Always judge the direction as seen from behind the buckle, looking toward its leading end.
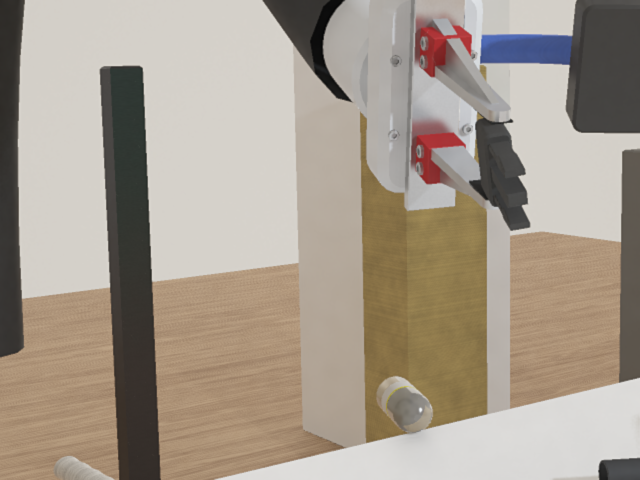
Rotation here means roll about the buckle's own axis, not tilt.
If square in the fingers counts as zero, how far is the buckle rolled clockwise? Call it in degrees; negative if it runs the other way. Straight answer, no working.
9
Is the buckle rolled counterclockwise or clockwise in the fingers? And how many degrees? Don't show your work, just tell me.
9 degrees clockwise
